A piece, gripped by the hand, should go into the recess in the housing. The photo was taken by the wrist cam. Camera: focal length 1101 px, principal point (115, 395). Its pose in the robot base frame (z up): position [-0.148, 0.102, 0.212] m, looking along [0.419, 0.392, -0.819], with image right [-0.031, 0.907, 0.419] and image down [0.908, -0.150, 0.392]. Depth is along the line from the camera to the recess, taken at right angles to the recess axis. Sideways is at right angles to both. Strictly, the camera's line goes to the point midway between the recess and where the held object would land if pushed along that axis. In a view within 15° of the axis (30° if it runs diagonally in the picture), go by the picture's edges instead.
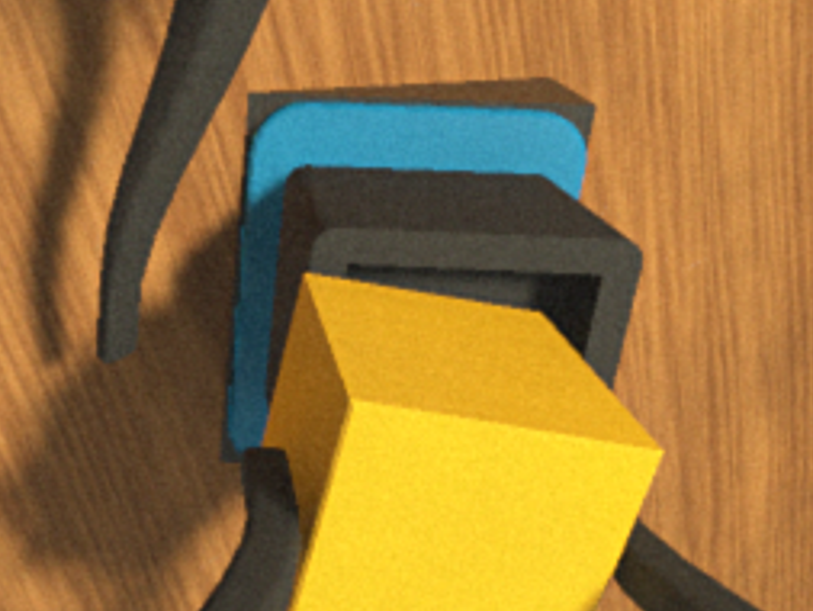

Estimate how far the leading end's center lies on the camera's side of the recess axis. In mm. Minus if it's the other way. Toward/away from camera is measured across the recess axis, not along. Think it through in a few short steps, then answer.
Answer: Leading end at (390, 399), recess at (454, 385)
Gap along the axis ≈ 9.7 mm
Pushed straight in, it lands at (380, 378)
Its miss has a component of 38.2 px towards the camera
Scale that way ≈ 4.71 px/mm
Offset = 38.2 / 4.71 = 8.1 mm
Answer: +8.1
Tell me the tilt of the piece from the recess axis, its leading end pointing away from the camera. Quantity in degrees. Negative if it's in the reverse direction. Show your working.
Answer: If it were straight, the piece would be seen about 27° from end-on
It's seen about 27° from end-on
Its rear end leans 27 - 27 = 0°
Answer: 0
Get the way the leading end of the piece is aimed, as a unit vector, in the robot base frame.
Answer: [0.00, 0.46, -0.89]
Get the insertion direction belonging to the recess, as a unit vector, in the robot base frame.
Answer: [0.00, 0.46, -0.89]
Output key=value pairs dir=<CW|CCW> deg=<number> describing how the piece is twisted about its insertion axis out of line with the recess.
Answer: dir=CW deg=7
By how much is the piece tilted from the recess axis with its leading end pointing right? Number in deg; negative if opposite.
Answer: 0
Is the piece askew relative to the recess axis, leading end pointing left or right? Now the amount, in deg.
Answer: 0°
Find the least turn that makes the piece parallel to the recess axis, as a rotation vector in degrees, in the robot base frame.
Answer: [0, 0, 0]
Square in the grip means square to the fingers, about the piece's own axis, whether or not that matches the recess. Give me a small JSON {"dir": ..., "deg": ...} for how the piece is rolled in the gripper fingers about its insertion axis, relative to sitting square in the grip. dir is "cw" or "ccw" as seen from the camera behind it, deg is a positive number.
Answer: {"dir": "cw", "deg": 7}
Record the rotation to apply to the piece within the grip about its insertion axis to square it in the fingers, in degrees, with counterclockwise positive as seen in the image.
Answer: +7°
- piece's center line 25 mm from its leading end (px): (418, 464)
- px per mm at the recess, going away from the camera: 4.7
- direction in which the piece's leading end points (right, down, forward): [0.04, -0.42, 0.91]
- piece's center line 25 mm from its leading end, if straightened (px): (418, 464)
